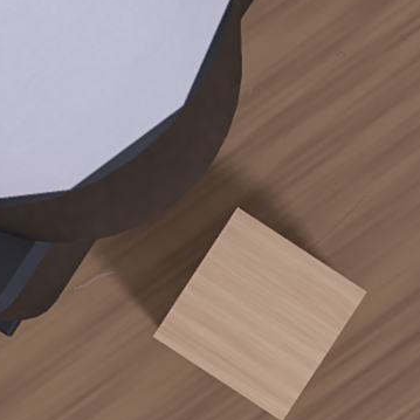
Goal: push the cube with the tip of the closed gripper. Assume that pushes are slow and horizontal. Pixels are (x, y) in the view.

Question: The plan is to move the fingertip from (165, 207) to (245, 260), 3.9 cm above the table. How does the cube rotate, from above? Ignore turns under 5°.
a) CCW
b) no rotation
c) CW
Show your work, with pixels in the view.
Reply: In the view, it goes mostly right.
The center of mass is at (259, 314).
The push's line passes above the center of mass.
Pushing right, above the center of mass, turns it clockwise.
Answer: c
